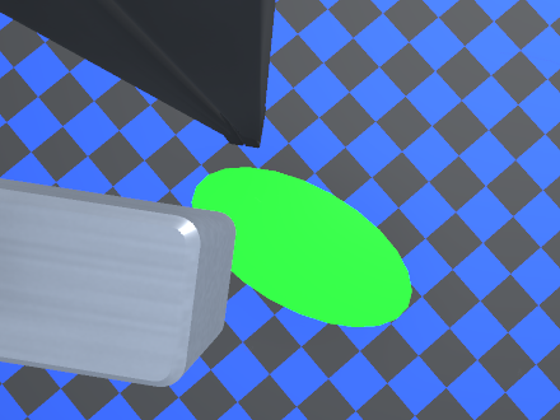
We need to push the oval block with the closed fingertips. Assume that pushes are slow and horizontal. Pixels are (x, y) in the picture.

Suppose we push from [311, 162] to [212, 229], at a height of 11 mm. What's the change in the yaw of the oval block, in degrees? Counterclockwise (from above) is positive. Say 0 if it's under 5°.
43
